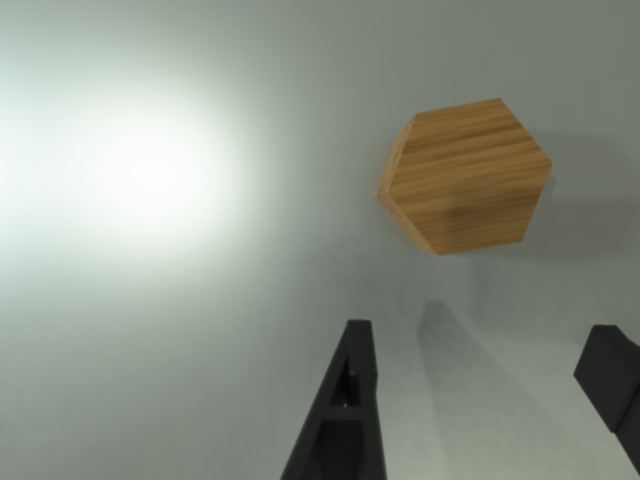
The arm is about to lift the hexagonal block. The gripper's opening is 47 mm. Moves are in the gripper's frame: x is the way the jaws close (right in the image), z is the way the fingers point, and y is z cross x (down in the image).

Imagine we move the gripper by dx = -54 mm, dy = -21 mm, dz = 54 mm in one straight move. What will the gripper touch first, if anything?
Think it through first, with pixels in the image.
Path of the gripper's tip: (474, 347) to (262, 171)
Height above the table: 59 mm to 18 mm
After 46 mm, a finger hits the hexagonal block at (435, 250).
Answer: The hexagonal block

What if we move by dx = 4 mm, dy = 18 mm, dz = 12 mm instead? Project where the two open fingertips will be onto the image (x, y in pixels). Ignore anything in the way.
(377, 365) and (553, 369)
